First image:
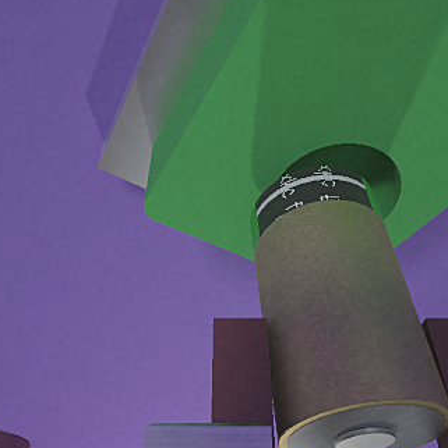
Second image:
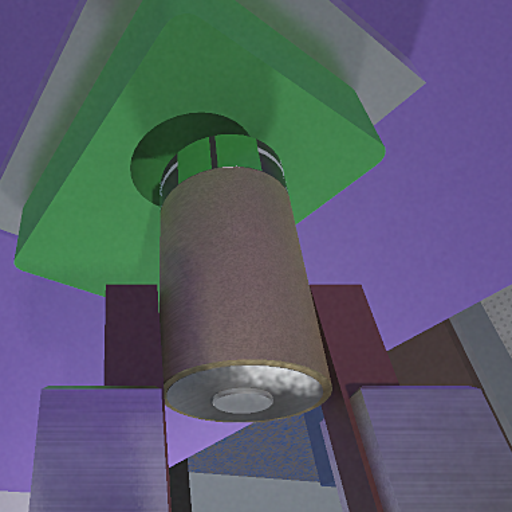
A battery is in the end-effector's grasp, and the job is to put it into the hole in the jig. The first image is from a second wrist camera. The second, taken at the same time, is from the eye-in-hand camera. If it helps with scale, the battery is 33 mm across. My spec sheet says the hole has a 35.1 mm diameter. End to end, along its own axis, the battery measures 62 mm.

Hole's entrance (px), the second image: [191, 167]
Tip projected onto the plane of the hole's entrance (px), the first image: [308, 199]
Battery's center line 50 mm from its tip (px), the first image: [351, 385]
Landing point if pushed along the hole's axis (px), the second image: [216, 167]
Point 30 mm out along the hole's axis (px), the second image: [203, 249]
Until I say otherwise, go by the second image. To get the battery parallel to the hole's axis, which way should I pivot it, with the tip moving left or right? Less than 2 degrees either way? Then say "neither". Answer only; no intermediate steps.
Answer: Left
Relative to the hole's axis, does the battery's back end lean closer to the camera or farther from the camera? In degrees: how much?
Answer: Closer, 1 degree
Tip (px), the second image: [220, 184]
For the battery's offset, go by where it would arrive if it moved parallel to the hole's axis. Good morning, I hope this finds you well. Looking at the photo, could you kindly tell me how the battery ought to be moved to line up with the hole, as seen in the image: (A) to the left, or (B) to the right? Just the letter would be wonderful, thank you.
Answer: A
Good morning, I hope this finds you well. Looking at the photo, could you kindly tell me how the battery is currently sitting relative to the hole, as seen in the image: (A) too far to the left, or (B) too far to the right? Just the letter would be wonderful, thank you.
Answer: B
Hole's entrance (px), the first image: [334, 199]
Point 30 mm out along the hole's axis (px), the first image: [351, 283]
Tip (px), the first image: [311, 216]
